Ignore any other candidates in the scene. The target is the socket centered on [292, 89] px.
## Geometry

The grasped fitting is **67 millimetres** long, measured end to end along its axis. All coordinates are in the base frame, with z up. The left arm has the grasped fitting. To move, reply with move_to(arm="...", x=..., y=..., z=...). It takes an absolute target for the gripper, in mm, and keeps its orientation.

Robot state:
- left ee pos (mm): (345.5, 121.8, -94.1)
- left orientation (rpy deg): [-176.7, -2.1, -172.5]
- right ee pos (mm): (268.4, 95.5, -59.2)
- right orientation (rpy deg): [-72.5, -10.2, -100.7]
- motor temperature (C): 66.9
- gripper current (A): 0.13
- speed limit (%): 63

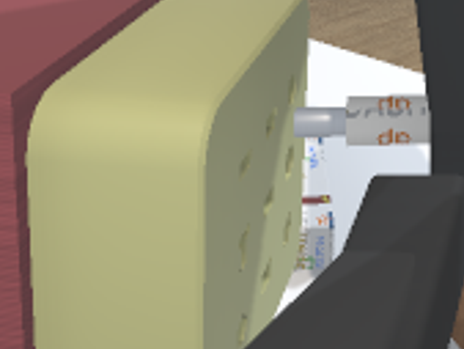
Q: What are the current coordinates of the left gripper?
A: (345.5, 121.8, -94.1)
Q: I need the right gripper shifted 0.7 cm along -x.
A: move_to(arm="right", x=261.4, y=95.5, z=-59.2)
